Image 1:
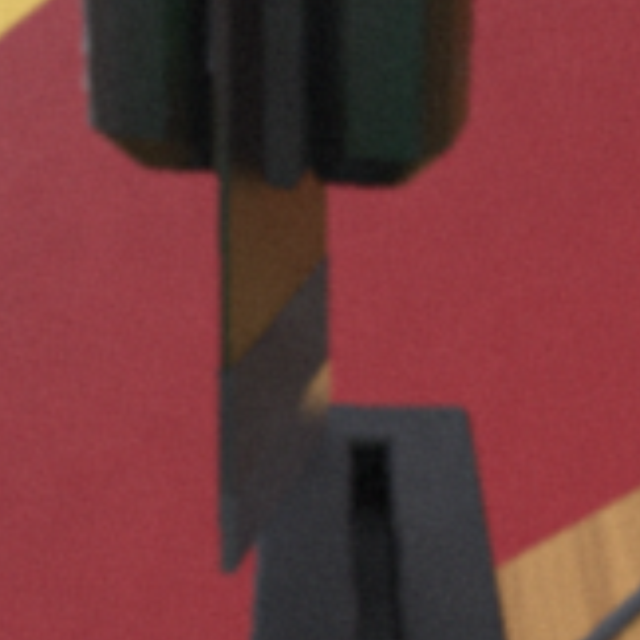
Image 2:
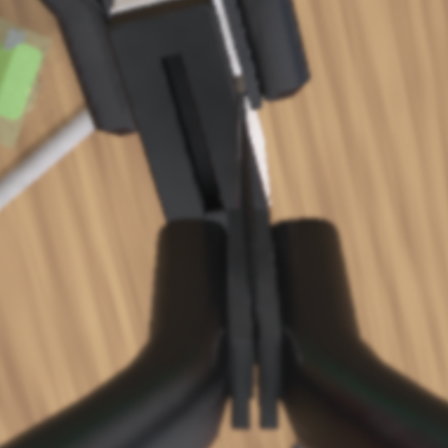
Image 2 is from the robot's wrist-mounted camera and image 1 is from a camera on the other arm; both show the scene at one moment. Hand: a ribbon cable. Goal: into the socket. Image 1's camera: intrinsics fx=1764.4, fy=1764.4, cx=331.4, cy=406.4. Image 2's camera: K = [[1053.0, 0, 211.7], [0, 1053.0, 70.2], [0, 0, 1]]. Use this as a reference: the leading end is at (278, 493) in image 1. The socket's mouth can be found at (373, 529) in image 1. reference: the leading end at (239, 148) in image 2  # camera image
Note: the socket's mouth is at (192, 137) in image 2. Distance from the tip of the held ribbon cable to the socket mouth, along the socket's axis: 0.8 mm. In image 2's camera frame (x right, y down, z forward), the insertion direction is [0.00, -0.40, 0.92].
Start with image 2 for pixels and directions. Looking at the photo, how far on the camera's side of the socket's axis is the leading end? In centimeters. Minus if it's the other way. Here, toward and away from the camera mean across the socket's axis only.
-0.10

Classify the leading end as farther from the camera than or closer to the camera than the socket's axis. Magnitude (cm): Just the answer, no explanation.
farther, 0.10 cm

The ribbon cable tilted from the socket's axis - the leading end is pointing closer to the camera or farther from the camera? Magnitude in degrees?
closer, 4°

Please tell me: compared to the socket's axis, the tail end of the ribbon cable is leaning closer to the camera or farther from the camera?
farther

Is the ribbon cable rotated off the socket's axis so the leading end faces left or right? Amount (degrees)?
left, 1°

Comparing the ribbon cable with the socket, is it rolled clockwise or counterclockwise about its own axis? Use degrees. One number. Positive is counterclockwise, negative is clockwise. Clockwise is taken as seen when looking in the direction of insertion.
-14

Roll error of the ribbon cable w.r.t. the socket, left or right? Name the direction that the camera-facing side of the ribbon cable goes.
right
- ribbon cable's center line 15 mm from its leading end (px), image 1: (279, 206)
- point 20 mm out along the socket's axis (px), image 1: (382, 142)
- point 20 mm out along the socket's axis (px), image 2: (189, 235)
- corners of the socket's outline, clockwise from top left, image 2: (160, 59), (179, 55), (223, 210), (205, 214)
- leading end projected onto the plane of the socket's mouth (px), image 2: (239, 145)
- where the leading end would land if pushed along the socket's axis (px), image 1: (278, 507)
